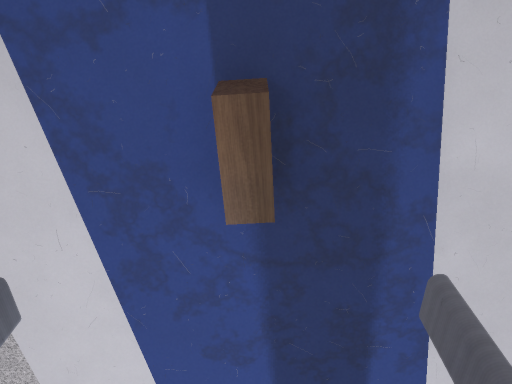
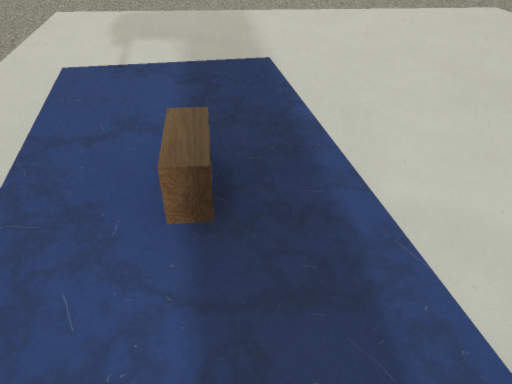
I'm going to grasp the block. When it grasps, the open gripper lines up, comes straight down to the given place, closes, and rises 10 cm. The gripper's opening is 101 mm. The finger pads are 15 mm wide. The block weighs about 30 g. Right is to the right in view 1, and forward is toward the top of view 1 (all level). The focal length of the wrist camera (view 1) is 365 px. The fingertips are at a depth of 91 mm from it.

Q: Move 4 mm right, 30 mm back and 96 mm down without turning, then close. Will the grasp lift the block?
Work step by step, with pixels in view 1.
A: Open fingertips: [149, 211] and [342, 209]
Their height above the table: 17 mm
Way in: clear.
The fingers overlap it by 17 mm from their tips.
Width at the pads: 23 mm
Once gripped, the pads press on it head-on.
Weight: about 30 g
Center of mass: [246, 150], 30 mm horizontally from the middle of where it's gripped
The pads can hold that.
Answer: Yes

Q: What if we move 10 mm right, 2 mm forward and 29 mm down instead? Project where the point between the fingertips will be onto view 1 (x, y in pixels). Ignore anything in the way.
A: [259, 227]

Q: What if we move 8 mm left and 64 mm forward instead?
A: [156, 11]

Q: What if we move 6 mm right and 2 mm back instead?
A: [244, 301]

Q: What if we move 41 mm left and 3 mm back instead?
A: [56, 304]

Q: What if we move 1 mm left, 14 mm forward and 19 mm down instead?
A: [217, 208]

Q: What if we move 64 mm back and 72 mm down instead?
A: [237, 292]
